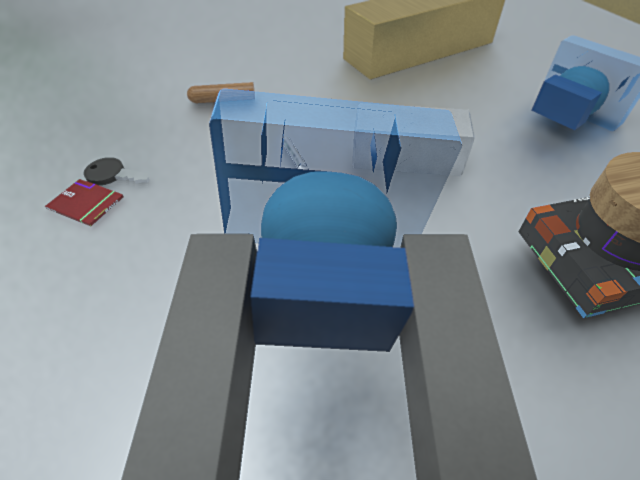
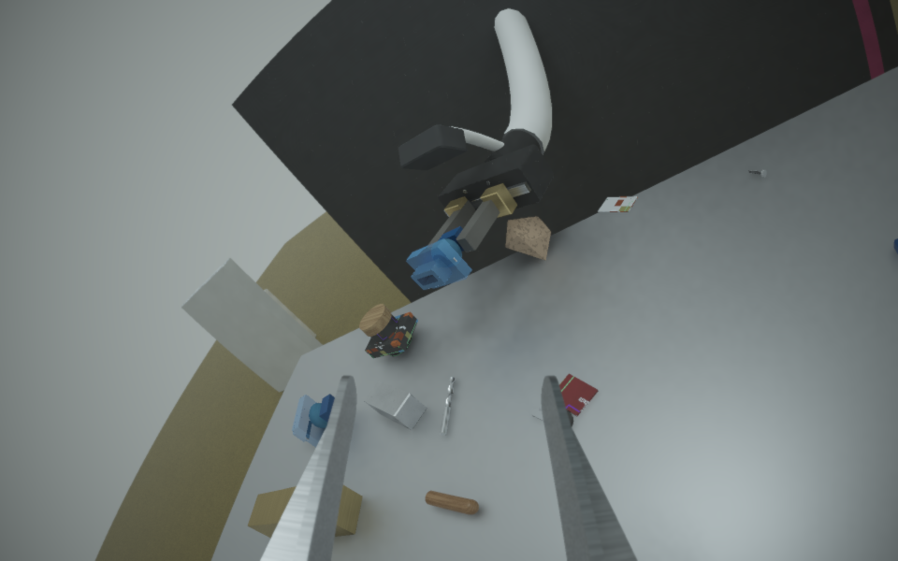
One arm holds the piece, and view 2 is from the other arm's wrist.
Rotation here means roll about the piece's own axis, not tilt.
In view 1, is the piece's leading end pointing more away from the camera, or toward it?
Away

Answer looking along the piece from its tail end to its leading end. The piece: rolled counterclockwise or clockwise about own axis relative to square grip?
Clockwise

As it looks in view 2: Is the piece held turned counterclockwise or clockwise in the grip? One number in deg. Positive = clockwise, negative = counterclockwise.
-6.5

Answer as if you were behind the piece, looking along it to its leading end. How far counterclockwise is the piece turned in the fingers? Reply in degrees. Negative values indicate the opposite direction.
-6.5
